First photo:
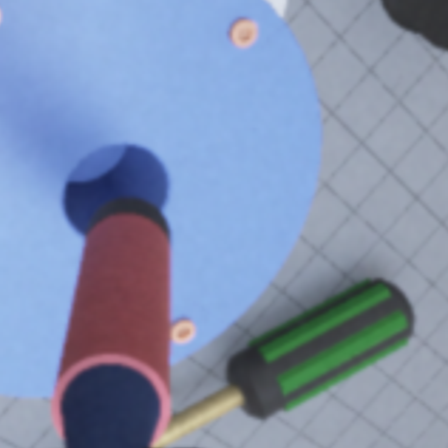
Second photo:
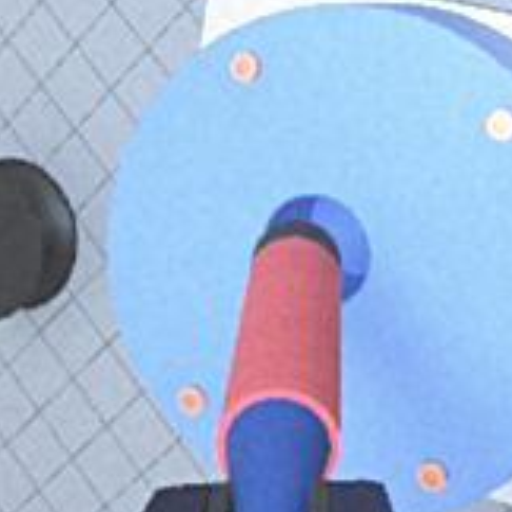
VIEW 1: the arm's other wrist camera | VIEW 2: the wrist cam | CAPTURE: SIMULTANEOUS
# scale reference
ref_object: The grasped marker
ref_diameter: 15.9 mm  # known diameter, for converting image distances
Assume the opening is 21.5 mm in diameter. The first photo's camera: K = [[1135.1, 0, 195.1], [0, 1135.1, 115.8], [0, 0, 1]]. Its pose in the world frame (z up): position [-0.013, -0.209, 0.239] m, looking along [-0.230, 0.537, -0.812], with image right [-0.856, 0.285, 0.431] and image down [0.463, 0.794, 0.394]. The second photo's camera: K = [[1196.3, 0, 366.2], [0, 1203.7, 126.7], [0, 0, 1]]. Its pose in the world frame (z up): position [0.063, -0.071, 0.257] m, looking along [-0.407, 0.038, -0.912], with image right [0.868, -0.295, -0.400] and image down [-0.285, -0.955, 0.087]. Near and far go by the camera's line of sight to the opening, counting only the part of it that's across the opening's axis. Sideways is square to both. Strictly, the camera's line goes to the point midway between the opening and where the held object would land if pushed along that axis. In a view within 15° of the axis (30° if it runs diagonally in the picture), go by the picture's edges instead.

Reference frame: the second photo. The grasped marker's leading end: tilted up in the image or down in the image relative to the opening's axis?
Up

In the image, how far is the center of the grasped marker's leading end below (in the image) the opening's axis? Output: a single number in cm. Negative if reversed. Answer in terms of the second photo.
-0.05

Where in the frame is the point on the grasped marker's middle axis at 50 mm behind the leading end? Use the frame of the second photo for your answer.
(282,397)

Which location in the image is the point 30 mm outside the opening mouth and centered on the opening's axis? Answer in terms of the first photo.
(165,272)

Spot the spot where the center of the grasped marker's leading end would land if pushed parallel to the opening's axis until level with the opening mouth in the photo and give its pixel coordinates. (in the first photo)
(109,203)

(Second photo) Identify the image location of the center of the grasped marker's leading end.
(296,260)

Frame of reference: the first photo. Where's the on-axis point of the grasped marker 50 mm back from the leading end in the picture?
(115,363)

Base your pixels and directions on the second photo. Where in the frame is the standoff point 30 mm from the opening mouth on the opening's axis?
(250,290)

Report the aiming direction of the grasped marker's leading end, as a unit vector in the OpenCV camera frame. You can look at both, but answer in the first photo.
[-0.02, -0.27, 0.96]

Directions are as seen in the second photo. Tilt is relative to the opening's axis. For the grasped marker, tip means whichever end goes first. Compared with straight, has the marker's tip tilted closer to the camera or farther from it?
Farther from the camera.

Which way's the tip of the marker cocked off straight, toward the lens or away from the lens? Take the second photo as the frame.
Away

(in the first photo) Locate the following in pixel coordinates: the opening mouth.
(117,194)

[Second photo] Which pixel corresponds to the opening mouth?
(314,252)

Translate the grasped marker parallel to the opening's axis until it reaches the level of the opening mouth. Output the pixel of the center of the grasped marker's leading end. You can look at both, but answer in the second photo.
(322,244)

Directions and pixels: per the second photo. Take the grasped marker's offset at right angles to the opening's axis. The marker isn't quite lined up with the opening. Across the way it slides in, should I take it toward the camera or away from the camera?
away

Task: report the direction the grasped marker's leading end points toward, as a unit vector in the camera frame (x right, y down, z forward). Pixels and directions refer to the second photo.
[-0.02, -0.27, 0.96]

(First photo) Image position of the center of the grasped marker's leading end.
(128,235)
